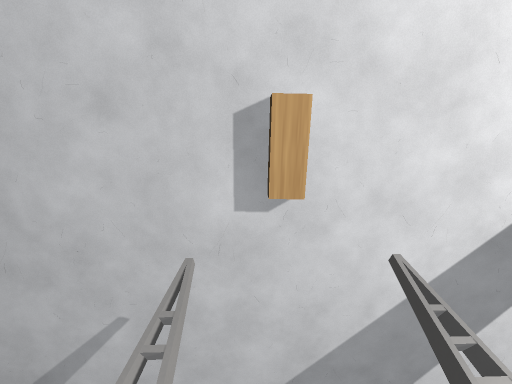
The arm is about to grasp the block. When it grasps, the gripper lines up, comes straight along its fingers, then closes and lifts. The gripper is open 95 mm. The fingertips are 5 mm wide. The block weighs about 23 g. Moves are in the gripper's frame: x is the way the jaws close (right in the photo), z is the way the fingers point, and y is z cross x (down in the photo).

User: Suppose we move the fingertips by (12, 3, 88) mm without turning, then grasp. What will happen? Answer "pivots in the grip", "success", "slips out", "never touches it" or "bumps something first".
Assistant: success
